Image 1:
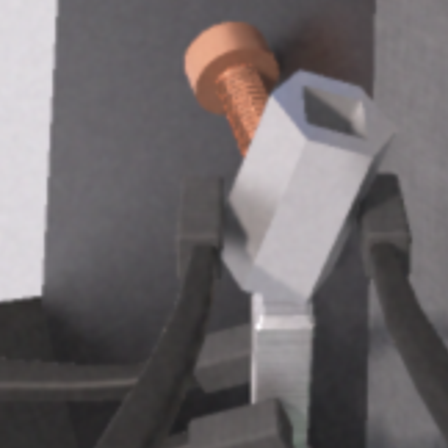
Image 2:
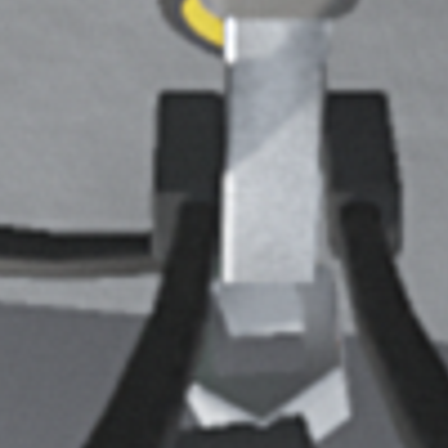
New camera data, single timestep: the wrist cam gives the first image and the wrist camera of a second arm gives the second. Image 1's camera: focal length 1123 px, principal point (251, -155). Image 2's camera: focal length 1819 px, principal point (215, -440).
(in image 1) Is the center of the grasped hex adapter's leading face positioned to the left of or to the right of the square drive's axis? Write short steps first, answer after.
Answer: Leading end at (271, 257), square drive at (283, 298)
Gap along the axis ≈ 10.9 mm
Pushed straight on, it lands at (269, 304)
Its miss has a component of 13.7 px to the left
Scale that way ≈ 6.06 px/mm
Offset = 13.7 / 6.06 = 2.3 mm
=> left
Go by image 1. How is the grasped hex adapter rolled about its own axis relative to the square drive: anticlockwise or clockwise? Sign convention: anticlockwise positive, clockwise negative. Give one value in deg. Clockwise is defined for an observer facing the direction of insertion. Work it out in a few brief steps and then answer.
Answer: Across its leading end, its midline runs from (214, 243) to (327, 271)
Matched to the square drive, that would run from (214, 244) to (326, 270)
So it's rolled about 2° clockwise
=> -2
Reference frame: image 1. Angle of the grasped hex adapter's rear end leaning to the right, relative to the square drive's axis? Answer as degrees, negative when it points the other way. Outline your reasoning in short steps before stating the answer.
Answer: Leading end at (271, 257)
20 mm back along its center line: (313, 160)
If it were straight, that would be at (274, 163)
The difference has a component of 39.3 px to the right
At about 6.55 px/mm, that's 39.3 / 6.55 = 6.0 mm
Its rear end leans asin(6.0 / 20) = 17° that way, so its leading end points to the left
=> 17
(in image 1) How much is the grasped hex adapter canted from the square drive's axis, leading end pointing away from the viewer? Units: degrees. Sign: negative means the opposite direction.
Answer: -7
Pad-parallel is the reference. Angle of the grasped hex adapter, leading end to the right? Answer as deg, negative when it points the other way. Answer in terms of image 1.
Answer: -19
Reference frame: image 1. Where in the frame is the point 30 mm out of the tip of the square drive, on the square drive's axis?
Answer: (289, 162)
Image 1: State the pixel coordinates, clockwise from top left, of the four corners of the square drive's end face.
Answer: (258, 280), (305, 279), (309, 318), (260, 319)
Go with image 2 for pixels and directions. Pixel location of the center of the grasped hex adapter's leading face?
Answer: (257, 324)
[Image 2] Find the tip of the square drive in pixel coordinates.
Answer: (268, 248)
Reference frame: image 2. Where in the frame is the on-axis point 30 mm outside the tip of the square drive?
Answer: (264, 392)
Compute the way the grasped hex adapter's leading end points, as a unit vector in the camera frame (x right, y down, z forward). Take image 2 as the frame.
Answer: [-0.09, -0.56, -0.82]
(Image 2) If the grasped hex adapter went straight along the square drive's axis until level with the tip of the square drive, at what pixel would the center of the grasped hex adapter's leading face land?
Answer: (258, 268)
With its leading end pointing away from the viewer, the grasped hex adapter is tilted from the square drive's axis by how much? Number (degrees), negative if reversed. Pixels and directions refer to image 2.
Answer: -18
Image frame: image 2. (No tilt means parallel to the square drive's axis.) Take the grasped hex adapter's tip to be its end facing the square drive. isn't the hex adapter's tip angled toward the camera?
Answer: yes
